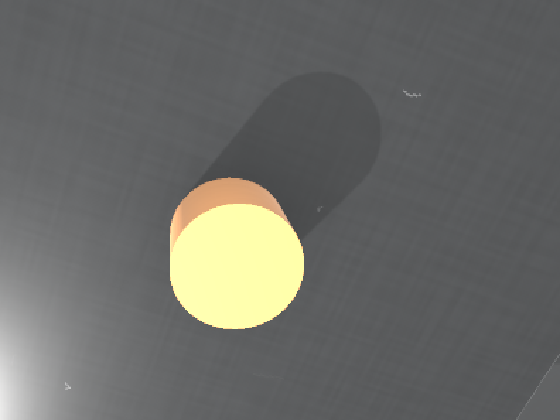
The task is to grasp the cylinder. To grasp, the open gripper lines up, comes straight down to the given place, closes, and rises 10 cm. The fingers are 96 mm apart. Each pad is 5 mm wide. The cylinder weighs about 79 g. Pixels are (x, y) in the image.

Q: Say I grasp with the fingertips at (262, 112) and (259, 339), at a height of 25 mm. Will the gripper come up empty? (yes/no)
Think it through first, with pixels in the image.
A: Way in: clear.
The fingers overlap it by 17 mm from their tips.
Width at the pads: 48 mm
Once gripped, the pads press on it about 25° from head-on.
Weight: about 79 g
Center of mass: (232, 250), 11 mm horizontally from the middle of where it's gripped
The pads can hold that.
Answer: no
